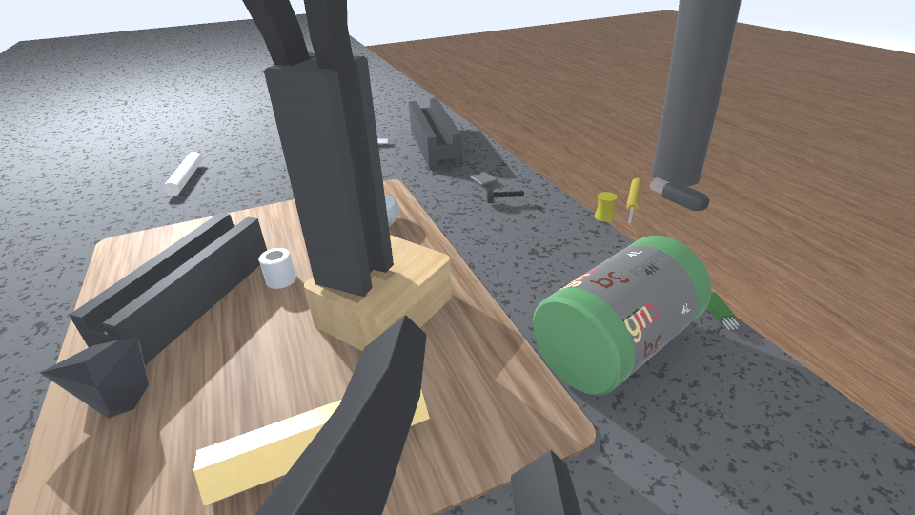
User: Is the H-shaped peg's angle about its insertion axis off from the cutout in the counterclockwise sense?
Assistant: Yes.

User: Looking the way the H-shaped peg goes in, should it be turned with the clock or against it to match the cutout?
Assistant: With it
